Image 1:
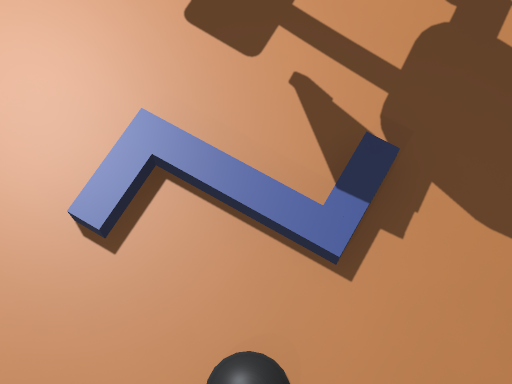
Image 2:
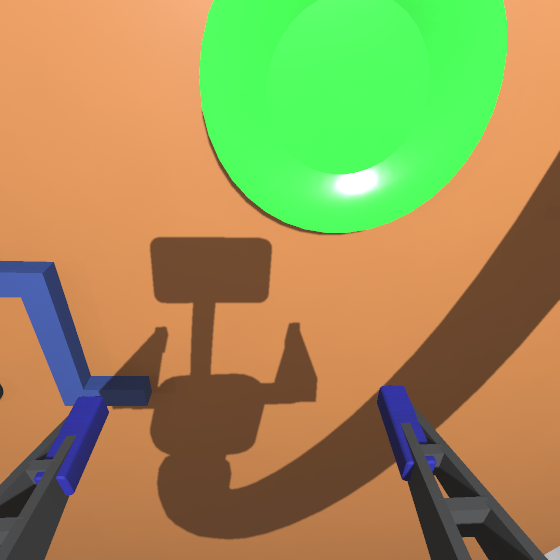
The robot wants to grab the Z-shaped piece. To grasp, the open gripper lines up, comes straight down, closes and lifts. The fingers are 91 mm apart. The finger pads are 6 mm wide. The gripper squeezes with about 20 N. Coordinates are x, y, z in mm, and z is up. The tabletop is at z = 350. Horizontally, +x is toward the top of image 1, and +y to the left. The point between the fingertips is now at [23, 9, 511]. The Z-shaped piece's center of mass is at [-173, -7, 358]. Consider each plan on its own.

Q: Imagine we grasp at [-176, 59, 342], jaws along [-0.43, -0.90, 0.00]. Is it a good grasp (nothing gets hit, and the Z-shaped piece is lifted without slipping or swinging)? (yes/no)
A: no

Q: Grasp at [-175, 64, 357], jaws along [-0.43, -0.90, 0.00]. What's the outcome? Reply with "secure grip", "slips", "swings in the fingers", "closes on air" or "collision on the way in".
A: secure grip

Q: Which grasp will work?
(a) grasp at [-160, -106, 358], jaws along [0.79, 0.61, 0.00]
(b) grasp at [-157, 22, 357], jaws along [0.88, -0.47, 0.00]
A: (b)
